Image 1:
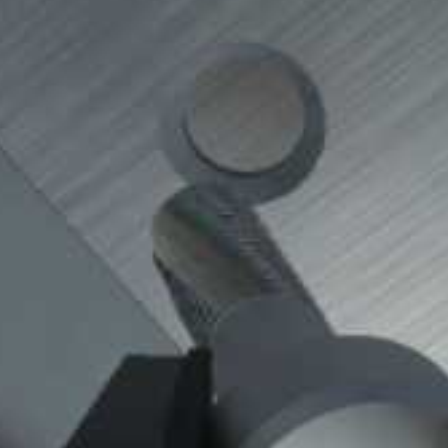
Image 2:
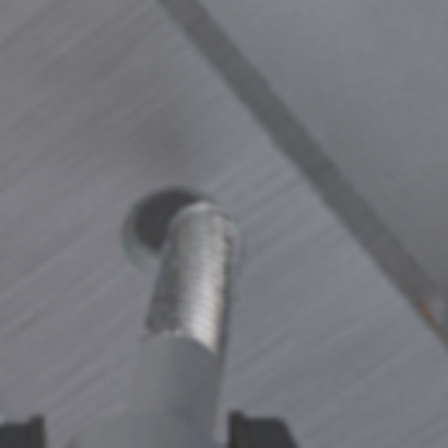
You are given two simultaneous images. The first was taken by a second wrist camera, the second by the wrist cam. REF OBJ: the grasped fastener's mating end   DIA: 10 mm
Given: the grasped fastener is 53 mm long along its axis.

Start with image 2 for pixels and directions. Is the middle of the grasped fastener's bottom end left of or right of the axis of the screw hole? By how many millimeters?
4.1 mm right
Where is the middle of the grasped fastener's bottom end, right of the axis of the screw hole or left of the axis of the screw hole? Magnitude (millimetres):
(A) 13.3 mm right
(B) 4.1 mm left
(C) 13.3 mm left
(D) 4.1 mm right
D
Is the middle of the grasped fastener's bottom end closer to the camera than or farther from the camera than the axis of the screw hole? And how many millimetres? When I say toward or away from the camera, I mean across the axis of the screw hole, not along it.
5.8 mm closer
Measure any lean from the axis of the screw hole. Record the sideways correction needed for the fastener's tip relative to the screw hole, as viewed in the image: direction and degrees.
Left, 15°
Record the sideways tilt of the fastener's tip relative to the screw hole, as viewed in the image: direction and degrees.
Right, 15°
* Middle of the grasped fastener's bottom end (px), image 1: [204, 236]
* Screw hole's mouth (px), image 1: [242, 125]
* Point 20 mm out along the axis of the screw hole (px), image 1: [224, 198]
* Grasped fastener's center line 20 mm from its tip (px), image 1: [252, 322]
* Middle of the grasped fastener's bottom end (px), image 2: [207, 235]
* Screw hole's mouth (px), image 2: [175, 234]
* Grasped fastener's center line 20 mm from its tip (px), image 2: [187, 330]
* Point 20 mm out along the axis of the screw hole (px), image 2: [196, 322]
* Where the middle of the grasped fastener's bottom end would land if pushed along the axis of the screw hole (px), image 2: [195, 192]
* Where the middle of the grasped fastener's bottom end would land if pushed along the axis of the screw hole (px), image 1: [215, 194]
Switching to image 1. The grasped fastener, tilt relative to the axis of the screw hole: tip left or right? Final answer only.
Left
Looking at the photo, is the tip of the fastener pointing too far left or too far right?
It's pointing too far left.
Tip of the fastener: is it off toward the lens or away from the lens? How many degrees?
Away from the lens, 5°
